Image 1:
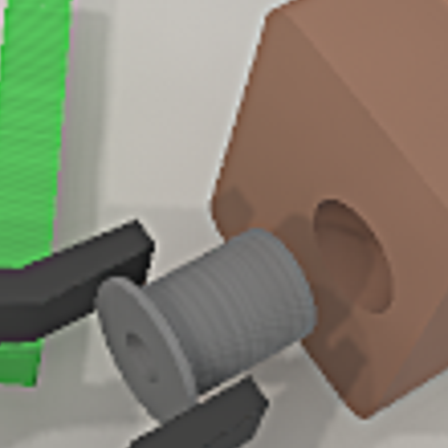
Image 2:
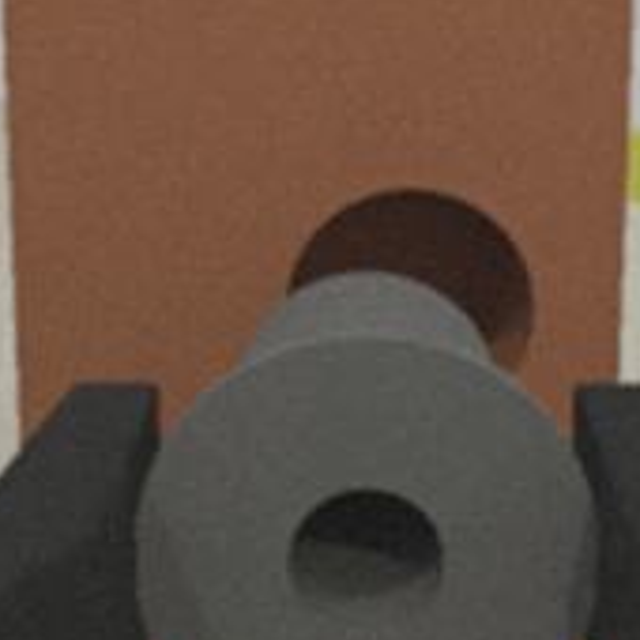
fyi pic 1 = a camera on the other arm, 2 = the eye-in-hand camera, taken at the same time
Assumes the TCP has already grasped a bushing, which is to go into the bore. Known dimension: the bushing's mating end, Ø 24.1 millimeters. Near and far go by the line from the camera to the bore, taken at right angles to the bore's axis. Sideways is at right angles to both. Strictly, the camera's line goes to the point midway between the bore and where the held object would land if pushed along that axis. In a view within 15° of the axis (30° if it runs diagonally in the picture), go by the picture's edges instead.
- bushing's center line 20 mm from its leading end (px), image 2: (366, 489)
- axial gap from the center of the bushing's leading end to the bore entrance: 0.0143 m
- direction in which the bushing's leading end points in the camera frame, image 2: [0.00, -0.17, 0.98]
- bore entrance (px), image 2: (410, 310)

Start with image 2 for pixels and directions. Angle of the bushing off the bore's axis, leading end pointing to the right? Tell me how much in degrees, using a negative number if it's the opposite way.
0
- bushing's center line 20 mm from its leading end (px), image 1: (195, 328)
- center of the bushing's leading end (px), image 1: (278, 282)

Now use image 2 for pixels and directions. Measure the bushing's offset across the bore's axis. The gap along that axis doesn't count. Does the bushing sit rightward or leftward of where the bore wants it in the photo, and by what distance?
Leftward, 4.6 mm

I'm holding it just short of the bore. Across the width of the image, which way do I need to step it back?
To the right.
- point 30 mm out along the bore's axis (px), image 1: (229, 326)
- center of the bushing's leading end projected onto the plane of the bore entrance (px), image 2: (366, 350)
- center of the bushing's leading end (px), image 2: (366, 399)
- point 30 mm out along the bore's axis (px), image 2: (421, 418)
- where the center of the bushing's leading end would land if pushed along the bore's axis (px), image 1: (335, 250)

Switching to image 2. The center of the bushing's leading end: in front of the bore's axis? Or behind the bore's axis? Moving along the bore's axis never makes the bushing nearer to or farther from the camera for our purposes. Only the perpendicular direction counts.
behind
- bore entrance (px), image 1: (352, 256)

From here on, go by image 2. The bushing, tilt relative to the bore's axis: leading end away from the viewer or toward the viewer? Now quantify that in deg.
0°
